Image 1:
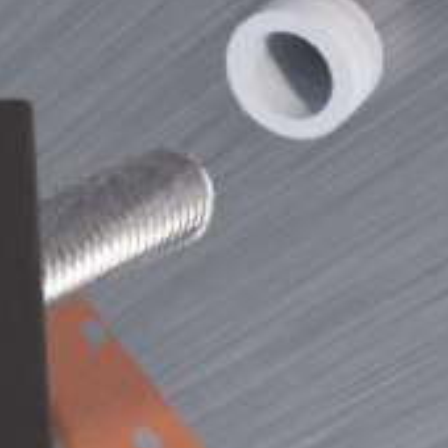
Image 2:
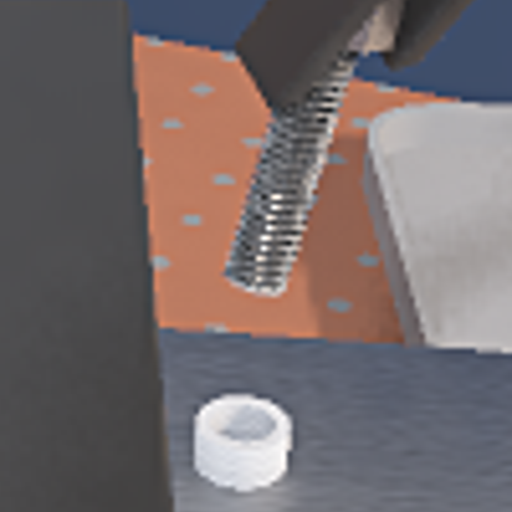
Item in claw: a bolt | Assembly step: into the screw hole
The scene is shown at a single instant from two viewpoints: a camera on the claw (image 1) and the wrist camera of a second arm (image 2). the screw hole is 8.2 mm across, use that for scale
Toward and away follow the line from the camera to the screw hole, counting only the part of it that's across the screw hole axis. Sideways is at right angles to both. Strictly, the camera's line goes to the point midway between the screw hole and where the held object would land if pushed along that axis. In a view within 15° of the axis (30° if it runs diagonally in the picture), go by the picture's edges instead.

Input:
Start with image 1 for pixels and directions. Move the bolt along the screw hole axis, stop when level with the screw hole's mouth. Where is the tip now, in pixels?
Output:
(292, 83)

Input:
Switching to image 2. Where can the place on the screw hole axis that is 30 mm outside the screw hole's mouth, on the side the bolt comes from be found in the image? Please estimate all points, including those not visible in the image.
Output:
(261, 214)

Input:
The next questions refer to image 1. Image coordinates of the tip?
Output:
(170, 195)

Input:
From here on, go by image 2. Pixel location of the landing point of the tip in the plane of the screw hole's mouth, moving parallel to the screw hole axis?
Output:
(241, 426)

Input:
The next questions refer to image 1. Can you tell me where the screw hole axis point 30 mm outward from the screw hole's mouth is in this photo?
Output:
(107, 242)

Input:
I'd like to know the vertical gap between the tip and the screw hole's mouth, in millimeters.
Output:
21.0 mm

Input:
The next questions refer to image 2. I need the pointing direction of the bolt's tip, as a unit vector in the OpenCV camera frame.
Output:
[-0.24, 0.87, 0.43]

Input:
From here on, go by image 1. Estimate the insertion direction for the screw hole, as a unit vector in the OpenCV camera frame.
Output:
[0.56, -0.46, 0.69]

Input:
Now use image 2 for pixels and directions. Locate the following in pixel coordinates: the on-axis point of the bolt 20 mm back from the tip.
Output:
(301, 125)

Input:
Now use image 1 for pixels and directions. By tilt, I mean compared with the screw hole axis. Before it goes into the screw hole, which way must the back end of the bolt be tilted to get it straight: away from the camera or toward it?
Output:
The back end must be tilted 13° away from the camera.

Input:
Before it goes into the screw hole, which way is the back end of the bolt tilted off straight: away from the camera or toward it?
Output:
The back end is tilted 13° toward the camera.

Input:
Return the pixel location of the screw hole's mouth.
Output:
(288, 75)

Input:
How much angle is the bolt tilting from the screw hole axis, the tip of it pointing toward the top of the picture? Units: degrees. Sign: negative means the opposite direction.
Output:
-10

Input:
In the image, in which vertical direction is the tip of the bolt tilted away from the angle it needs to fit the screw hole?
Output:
Down

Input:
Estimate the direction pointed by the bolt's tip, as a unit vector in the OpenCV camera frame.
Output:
[0.56, -0.20, 0.81]

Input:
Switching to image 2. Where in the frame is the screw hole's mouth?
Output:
(243, 422)

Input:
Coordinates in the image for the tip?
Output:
(253, 282)
